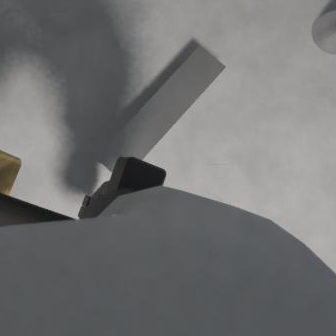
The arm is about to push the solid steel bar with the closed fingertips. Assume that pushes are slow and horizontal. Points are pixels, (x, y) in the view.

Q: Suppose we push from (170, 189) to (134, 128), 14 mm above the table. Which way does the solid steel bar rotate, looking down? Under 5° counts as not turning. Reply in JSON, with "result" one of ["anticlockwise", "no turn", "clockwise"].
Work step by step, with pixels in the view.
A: In the view, it goes mostly up.
The center of mass is at (160, 114).
The push's line passes left of the center of mass.
Pushing up, left of the center of mass, turns it clockwise.
Answer: {"result": "clockwise"}
